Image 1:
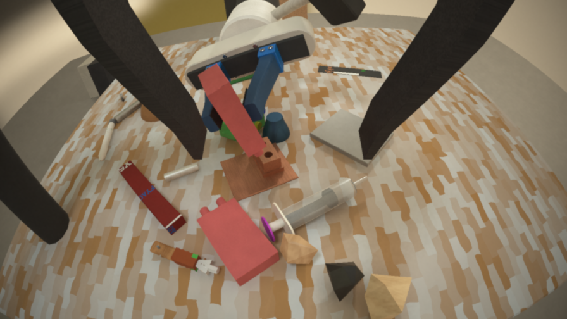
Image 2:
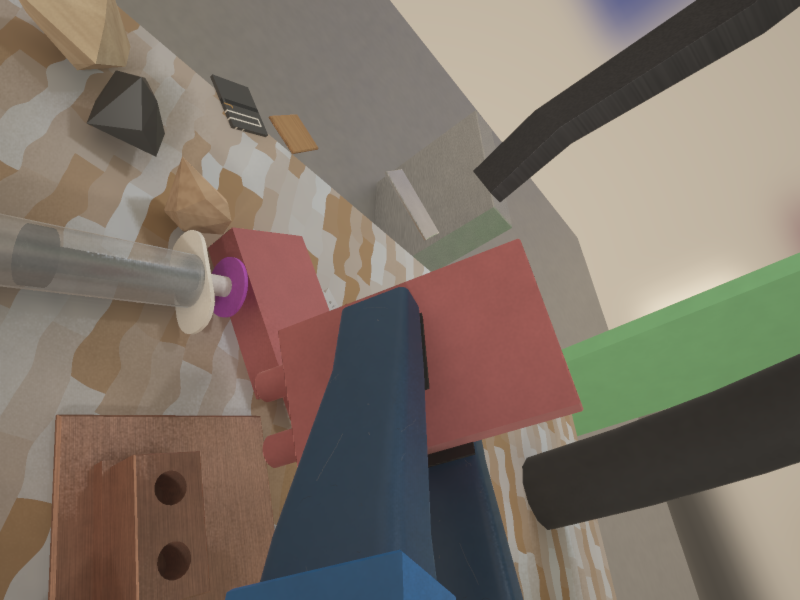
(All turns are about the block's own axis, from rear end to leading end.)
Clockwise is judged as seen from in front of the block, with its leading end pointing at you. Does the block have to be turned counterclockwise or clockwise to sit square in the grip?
counterclockwise
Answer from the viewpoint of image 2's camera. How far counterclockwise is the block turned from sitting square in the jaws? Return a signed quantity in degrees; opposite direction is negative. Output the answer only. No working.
28
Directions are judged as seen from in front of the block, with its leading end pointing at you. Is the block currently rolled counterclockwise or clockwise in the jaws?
clockwise
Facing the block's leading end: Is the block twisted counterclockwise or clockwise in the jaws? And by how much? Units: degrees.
clockwise, 28°
